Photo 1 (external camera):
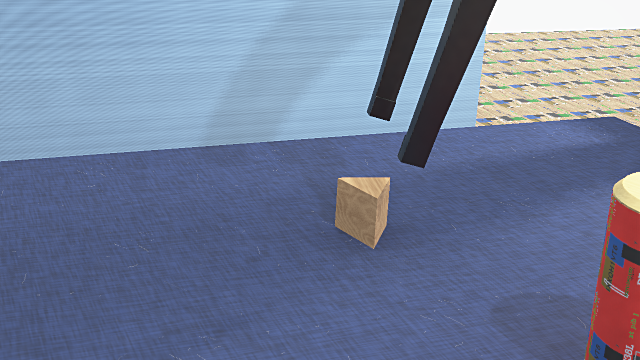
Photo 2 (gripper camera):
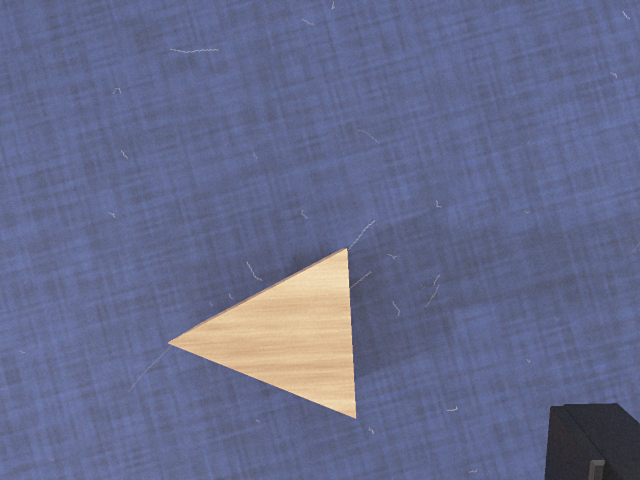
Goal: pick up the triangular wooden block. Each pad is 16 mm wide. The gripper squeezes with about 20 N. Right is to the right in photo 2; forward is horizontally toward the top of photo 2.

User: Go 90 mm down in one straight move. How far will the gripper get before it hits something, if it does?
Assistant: About 70 mm
